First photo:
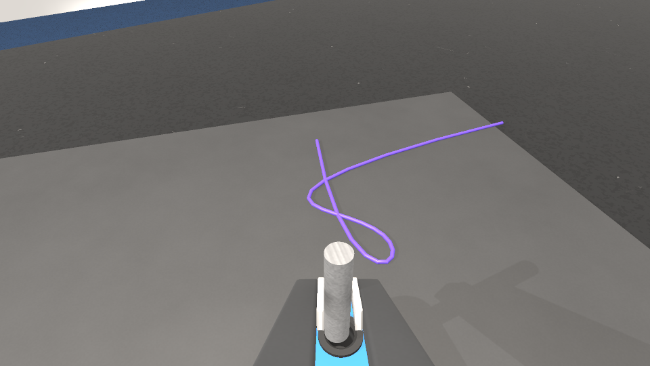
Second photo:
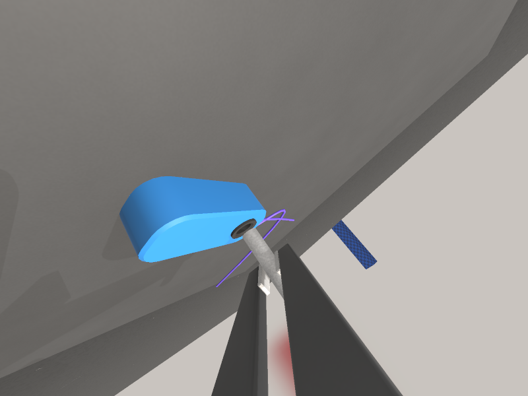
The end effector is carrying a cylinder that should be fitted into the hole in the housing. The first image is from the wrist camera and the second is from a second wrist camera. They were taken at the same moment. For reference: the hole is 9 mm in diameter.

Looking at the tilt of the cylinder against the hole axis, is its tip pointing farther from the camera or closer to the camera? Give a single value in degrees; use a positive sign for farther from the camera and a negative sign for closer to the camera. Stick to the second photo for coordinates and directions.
0
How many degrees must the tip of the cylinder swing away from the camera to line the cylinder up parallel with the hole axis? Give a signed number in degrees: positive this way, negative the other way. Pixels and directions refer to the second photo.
0
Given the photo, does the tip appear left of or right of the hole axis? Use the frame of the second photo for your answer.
Right
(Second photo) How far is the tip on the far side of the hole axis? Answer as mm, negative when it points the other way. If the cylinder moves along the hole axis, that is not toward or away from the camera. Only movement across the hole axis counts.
-1.2
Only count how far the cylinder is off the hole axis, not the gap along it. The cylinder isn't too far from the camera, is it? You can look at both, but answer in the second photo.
No, it isn't.
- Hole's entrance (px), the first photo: [340, 333]
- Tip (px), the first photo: [336, 331]
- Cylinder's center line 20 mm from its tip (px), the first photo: [337, 293]
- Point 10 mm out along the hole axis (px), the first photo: [341, 316]
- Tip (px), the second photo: [249, 232]
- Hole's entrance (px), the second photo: [244, 229]
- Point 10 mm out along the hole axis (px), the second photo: [255, 246]
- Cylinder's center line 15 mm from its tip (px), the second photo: [266, 258]
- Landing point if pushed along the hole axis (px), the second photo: [245, 228]
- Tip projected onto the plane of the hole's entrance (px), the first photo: [336, 336]
